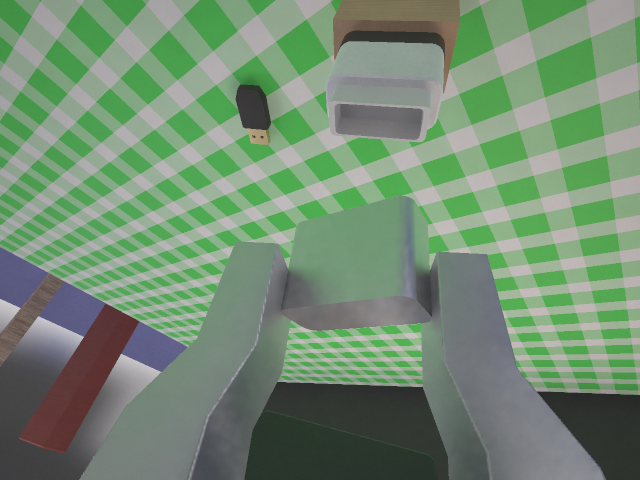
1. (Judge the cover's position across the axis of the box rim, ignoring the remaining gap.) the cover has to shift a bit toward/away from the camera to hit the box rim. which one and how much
toward, 7 mm
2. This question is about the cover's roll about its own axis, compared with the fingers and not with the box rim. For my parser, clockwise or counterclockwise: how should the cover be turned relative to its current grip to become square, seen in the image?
clockwise
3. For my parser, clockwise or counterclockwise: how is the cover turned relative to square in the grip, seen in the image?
counterclockwise
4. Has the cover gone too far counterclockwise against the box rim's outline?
Yes
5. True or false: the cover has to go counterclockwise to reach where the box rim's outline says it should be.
False.
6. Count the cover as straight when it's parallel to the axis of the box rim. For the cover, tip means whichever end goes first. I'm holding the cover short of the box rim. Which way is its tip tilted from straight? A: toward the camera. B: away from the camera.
A
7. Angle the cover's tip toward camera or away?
away
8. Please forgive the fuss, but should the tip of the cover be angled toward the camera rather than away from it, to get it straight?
No
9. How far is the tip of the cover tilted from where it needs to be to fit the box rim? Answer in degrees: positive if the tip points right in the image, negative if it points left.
-6°
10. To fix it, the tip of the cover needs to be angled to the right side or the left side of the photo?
It needs to be angled to the right side.
